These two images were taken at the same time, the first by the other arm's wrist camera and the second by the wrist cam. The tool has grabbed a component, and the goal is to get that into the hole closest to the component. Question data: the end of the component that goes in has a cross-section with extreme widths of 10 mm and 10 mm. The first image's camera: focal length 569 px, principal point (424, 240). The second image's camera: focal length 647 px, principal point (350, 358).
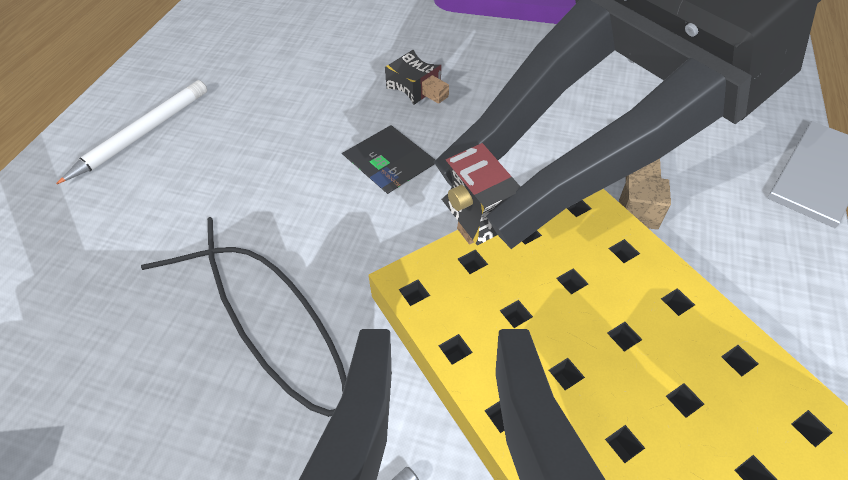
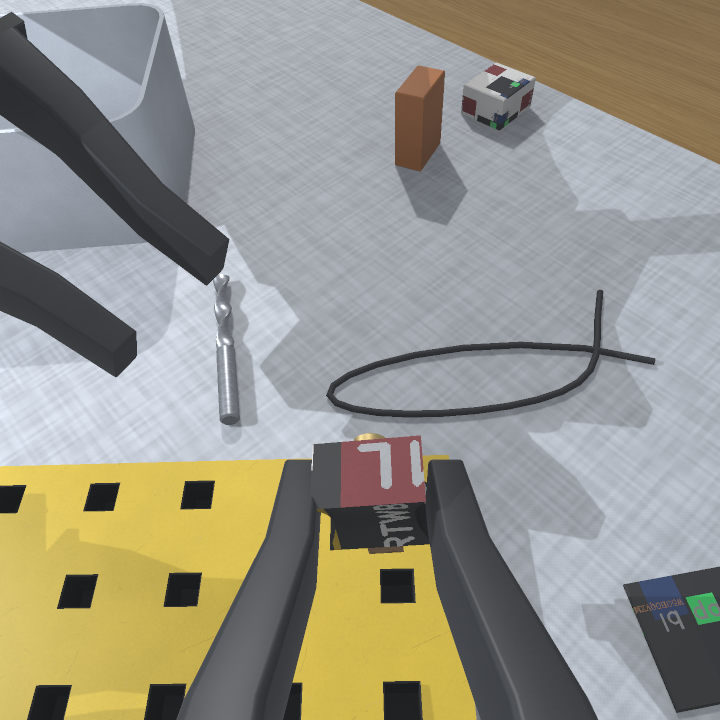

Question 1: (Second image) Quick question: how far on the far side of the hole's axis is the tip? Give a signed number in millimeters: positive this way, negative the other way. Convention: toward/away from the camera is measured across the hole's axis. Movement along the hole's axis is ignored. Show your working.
The second image: tip at (386, 537), hole at (397, 585)
The first image: tip at (472, 232), hole at (472, 261)
Let g be the gap along the axis, d the offset away from the second image's camera, and s the offset to the right in the second image
s ≈ -3.4 mm
In the second image it looks 13.4 mm out along the axis: 0.31 g + 0.95 d + 0.02 s = 13.4
In the first image it looks 13.1 mm out along the axis: 0.59 g - 0.49 d + 0.65 s = 13.1
Solving: g = 29.7 mm, d = 4.5 mm
Final answer: +4.5
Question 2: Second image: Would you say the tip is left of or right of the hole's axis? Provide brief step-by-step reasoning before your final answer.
Tip at (386, 537), hole at (397, 585)
Gap along the axis ≈ 29.7 mm
Pushed straight in, it lands at (387, 572)
Its miss has a component of 10.4 px left
Scale that way ≈ 3.04 px/mm
Offset = 10.4 / 3.04 = 3.4 mm
Final answer: Left
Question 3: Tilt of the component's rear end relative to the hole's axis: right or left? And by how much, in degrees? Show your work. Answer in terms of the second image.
Tip at (386, 537)
30 mm back along its center line: (372, 492)
If it were straight, that would be at (385, 491)
The difference has a component of 12.4 px left
At about 3.86 px/mm, that's 12.4 / 3.86 = 3.2 mm
Its rear end leans asin(3.2 / 30) = 6° that way, so its tip points right
Final answer: Left, 6 degrees
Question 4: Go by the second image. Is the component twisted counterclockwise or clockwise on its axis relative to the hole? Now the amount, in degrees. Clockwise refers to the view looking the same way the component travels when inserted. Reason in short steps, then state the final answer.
Across its tip, its midline runs from (370, 538) to (402, 536)
Matched to the hole, that would run from (370, 538) to (402, 536)
So it's rolled about 0°
Final answer: 0 degrees
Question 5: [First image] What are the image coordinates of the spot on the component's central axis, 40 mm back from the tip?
(483, 176)
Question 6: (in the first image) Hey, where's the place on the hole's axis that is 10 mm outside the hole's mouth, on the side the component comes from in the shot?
(473, 249)
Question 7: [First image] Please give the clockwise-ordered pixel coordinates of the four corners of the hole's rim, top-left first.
(458, 259), (475, 250), (487, 264), (470, 273)
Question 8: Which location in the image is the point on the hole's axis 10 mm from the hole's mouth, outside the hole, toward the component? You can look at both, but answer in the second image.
(397, 575)
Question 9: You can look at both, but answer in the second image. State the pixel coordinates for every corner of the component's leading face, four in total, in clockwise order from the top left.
(369, 522), (401, 520), (403, 551), (370, 553)
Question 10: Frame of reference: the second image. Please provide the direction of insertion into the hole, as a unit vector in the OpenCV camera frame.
[0.05, 0.61, 0.79]
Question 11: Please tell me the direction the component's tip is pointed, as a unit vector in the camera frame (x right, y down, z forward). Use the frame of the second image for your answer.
[0.16, 0.60, 0.78]
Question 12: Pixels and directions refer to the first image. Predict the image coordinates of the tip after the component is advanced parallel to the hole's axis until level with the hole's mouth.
(469, 270)
